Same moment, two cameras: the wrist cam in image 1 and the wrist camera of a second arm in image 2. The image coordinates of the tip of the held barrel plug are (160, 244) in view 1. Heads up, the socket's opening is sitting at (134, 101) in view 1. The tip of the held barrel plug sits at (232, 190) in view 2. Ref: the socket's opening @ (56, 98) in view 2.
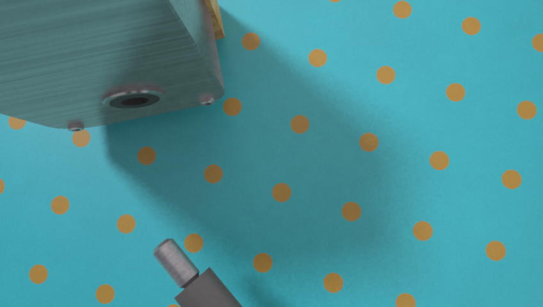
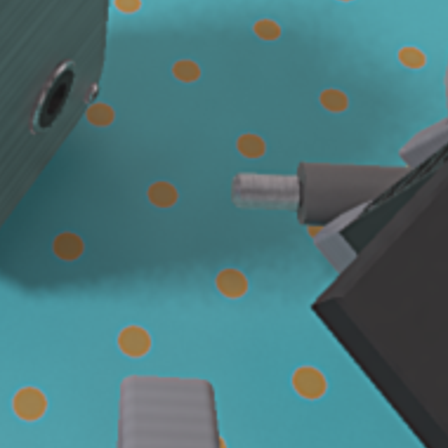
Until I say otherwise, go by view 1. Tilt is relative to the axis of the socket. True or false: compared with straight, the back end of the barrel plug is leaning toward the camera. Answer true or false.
true
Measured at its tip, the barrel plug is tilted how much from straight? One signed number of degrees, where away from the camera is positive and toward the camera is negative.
+10°
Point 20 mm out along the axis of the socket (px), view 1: (148, 186)
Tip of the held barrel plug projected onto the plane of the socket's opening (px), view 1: (137, 101)
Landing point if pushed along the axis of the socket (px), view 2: (58, 98)
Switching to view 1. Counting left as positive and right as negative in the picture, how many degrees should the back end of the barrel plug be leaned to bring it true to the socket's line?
29°
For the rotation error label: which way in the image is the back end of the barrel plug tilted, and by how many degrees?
Right, 29°
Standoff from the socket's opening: 33.2 mm
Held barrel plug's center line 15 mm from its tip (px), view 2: (325, 194)
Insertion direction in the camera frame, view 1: [-0.19, -0.98, 0.10]
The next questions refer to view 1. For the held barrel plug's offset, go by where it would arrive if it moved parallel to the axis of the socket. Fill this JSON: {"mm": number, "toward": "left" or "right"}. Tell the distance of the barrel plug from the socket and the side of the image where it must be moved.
{"mm": 0.6, "toward": "left"}
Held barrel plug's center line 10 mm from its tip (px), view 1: (189, 278)
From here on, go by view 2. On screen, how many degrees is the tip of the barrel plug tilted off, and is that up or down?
25°, down
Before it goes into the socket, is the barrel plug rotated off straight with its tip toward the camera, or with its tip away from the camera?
It's rotated with its tip toward the camera.
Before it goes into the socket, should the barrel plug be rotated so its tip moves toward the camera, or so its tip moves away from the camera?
It should be rotated so its tip moves away from the camera.
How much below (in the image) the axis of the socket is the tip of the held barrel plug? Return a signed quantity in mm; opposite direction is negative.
-0.2
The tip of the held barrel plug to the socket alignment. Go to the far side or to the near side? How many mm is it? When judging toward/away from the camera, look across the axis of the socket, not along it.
Near side, 0.6 mm
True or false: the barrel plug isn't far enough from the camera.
False
